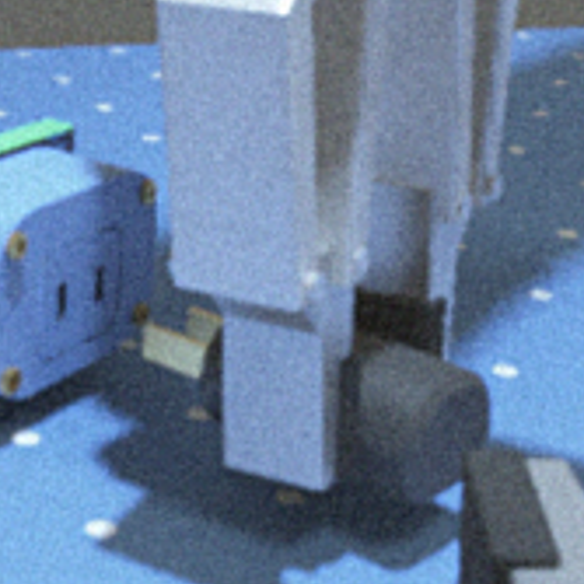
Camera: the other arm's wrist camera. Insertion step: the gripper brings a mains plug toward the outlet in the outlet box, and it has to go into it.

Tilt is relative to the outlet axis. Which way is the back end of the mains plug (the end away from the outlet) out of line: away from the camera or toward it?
Toward it
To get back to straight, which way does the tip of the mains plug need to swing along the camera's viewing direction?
Toward the camera
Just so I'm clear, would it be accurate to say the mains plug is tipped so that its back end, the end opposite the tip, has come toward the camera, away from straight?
Yes
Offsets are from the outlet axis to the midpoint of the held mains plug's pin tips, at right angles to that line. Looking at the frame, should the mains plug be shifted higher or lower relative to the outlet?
Higher
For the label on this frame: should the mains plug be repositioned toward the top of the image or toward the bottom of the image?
Top
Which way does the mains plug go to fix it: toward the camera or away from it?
Toward the camera, 3.2 mm.
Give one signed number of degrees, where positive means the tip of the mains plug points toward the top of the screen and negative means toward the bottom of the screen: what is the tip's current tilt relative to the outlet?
3
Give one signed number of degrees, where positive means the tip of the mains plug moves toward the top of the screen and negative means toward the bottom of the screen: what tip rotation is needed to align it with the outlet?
-3
